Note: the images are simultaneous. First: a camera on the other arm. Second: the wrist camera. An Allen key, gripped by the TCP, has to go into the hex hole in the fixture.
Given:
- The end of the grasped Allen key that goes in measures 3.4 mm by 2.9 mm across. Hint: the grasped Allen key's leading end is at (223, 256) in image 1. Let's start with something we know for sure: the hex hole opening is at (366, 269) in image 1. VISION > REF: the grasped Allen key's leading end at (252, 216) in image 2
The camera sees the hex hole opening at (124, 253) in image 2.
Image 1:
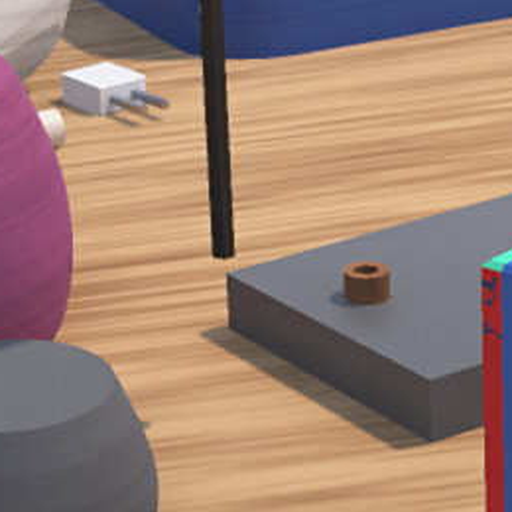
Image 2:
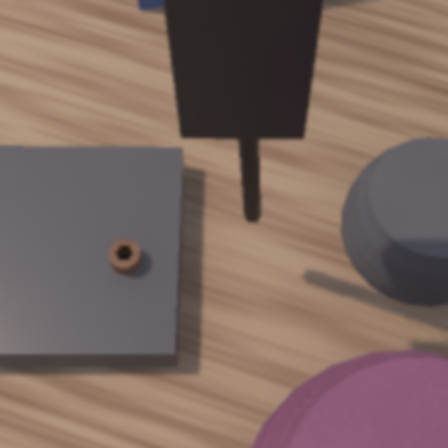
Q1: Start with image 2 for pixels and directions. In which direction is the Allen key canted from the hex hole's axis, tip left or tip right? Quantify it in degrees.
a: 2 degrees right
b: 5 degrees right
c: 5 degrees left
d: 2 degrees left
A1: a
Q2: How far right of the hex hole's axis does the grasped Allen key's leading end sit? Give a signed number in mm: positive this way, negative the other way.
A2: 25.8
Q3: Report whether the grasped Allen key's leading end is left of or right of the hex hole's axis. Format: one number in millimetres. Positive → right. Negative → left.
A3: 25.8
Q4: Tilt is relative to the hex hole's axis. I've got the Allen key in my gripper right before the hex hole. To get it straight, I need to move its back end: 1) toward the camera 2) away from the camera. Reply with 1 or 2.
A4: 2
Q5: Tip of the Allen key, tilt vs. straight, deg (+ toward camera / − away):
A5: -2°
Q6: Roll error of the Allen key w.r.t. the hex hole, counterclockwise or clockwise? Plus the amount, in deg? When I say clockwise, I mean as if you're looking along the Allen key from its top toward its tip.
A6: 0 degrees
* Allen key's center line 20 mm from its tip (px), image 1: (216, 111)
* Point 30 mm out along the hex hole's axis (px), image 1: (359, 65)
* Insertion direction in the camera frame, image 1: [0.12, 0.95, 0.29]
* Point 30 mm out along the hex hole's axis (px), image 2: (104, 185)
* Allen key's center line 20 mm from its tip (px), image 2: (250, 173)
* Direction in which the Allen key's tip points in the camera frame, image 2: [0.00, 0.40, 0.92]
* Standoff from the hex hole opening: 9.6 mm
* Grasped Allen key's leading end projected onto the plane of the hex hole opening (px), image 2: (252, 236)
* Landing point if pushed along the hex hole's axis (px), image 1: (227, 322)
